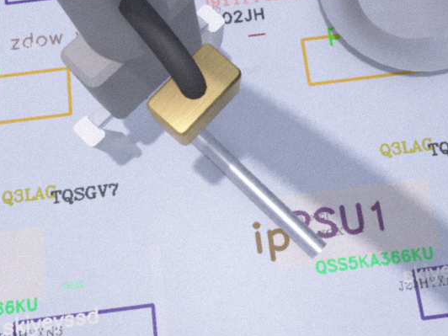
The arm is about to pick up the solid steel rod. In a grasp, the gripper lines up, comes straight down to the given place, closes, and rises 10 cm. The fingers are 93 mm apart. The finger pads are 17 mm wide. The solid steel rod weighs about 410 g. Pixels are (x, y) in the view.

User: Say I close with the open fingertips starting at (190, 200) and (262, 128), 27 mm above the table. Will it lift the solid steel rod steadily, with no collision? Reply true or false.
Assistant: false
